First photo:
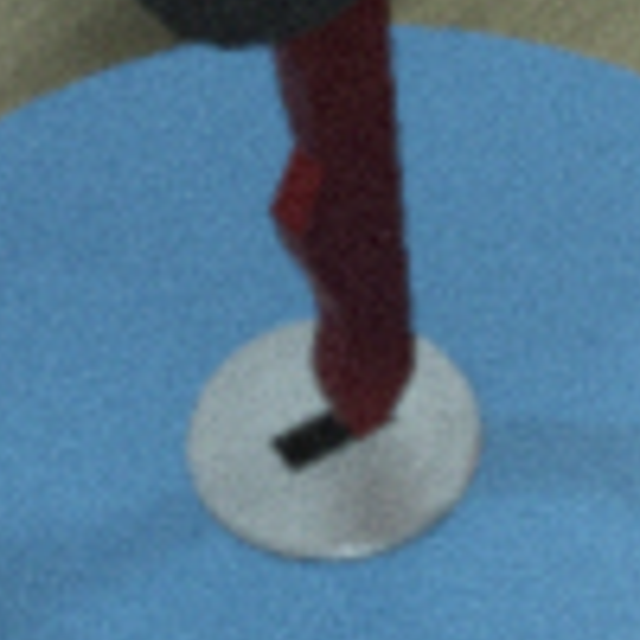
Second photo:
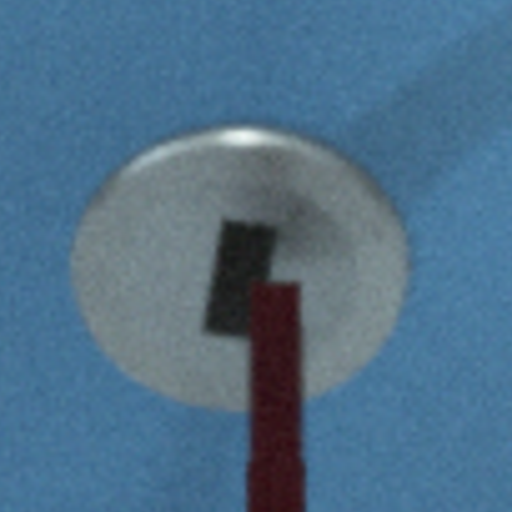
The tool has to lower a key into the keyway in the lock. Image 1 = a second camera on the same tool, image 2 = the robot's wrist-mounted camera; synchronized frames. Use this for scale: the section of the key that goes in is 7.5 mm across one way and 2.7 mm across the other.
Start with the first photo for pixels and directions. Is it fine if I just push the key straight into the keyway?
No. Twist the key 9 deg clockwise, as seen from its back end. Move the key 1.9 mm to the left and 1.2 mm away from the viewer. Then guide it straight in.
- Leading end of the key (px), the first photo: (361, 420)
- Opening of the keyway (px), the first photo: (332, 430)
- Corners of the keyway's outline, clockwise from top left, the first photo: (267, 441), (372, 386), (398, 419), (292, 475)
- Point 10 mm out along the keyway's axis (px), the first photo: (319, 328)
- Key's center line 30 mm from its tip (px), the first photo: (320, 56)
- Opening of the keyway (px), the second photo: (240, 280)
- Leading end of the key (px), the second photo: (276, 297)
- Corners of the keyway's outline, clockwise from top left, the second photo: (222, 218), (279, 225), (257, 340), (201, 333)
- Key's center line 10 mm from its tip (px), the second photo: (276, 452)
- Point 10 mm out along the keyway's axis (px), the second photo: (236, 429)
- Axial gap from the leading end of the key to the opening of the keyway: 2.2 mm
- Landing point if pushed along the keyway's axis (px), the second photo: (276, 266)
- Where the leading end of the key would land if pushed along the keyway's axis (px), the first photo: (363, 441)
